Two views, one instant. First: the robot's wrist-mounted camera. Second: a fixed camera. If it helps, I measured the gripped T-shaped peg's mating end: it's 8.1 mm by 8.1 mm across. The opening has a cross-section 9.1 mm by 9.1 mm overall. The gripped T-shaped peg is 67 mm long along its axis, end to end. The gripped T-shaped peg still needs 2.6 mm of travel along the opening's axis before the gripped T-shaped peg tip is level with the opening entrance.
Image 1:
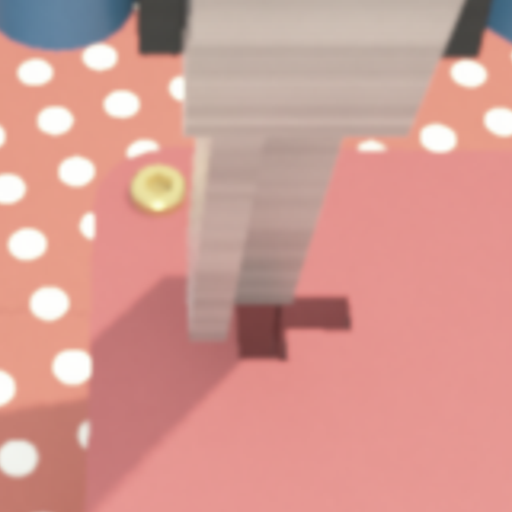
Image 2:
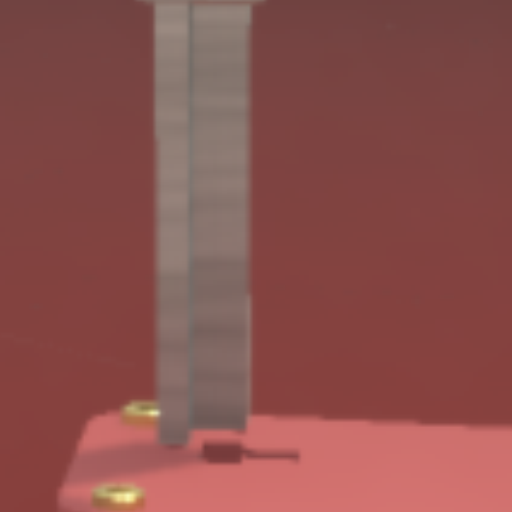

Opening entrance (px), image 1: (293, 312)
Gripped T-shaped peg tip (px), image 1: (239, 290)
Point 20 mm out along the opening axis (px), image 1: (315, 144)
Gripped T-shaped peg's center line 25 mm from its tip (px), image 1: (261, 181)
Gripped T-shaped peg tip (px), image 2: (204, 424)
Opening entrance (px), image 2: (250, 454)
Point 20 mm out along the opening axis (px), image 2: (257, 243)
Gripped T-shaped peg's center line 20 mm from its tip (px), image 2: (203, 239)
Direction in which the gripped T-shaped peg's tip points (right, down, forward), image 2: [0.05, 0.87, 0.48]
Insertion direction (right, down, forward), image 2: [-0.02, 0.99, 0.15]
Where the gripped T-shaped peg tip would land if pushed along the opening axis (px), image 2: (203, 451)
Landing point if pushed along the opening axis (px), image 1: (237, 310)
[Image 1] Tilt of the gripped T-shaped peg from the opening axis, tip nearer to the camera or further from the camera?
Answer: Further
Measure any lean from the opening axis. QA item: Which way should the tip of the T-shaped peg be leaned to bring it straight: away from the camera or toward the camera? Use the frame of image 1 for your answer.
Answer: The tip should be leaned 20° toward the camera.
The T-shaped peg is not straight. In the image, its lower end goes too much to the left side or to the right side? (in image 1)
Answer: left
